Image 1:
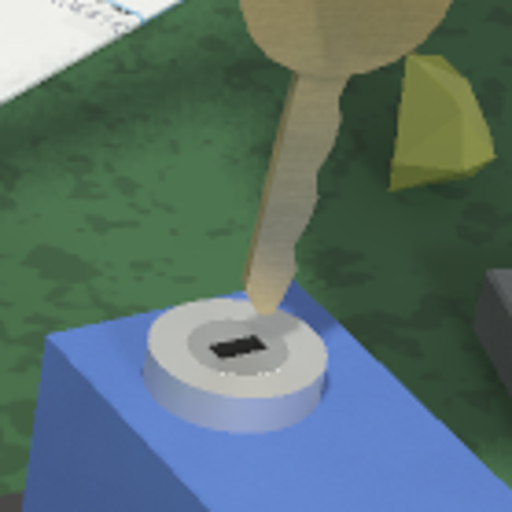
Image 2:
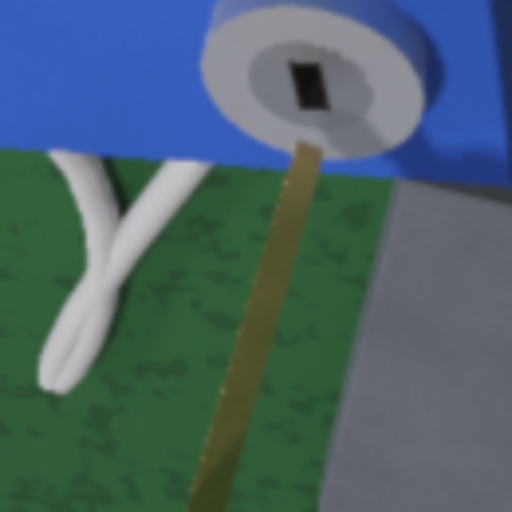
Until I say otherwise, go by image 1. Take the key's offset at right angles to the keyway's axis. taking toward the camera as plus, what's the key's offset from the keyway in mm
-2 mm
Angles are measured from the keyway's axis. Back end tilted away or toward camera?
toward
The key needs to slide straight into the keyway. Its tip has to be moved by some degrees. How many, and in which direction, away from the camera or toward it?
5 degrees, toward the camera.
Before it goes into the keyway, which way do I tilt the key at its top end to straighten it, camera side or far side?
Far side
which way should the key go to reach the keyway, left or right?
left
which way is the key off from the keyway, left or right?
right
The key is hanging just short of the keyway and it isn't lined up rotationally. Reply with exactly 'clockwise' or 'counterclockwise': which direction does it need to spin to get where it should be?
counterclockwise
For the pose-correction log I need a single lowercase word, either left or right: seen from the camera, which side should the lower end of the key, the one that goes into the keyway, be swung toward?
right
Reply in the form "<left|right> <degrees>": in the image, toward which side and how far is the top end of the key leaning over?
right 3
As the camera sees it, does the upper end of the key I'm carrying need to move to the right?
No
